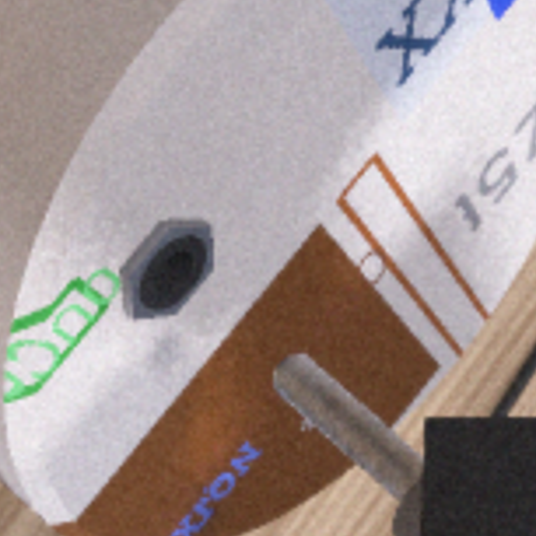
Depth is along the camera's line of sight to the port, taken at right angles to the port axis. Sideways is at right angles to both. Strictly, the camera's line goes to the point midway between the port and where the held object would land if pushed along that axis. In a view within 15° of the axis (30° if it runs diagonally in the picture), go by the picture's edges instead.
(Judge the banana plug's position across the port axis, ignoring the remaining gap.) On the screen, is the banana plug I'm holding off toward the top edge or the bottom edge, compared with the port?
bottom
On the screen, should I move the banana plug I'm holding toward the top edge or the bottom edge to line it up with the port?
top
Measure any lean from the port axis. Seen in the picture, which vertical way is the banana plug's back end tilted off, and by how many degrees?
Down, 3°
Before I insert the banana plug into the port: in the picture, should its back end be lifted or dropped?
Lifted
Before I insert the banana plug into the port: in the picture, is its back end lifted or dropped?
Dropped
